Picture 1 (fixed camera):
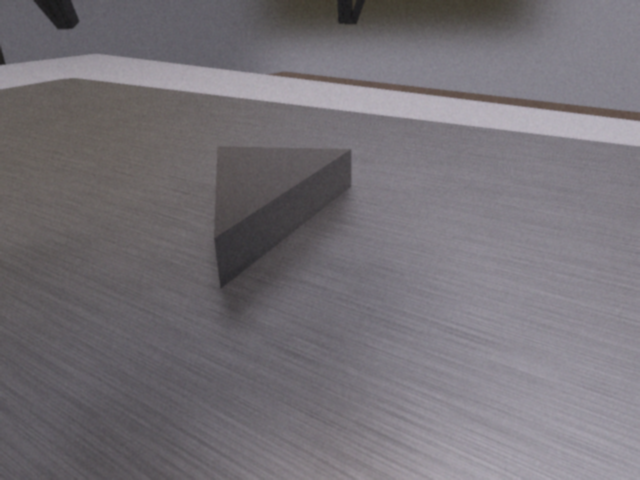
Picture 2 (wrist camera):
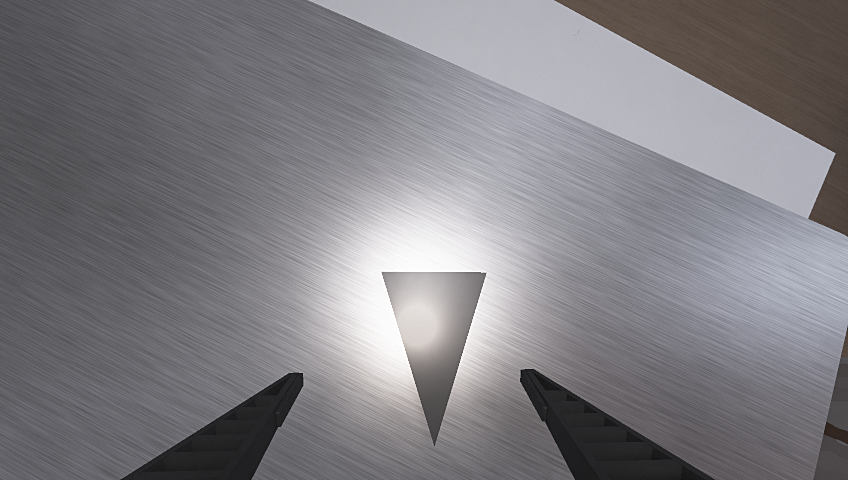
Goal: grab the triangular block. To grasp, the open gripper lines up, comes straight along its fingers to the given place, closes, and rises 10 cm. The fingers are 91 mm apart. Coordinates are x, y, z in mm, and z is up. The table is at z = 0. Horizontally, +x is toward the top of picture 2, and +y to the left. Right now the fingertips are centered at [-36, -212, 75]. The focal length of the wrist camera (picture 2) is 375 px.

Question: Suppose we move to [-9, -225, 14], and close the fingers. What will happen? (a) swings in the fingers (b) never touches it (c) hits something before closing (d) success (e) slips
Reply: d

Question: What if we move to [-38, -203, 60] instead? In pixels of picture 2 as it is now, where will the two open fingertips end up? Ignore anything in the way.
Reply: [292, 380] and [491, 376]

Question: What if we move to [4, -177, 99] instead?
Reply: [196, 278] and [440, 276]
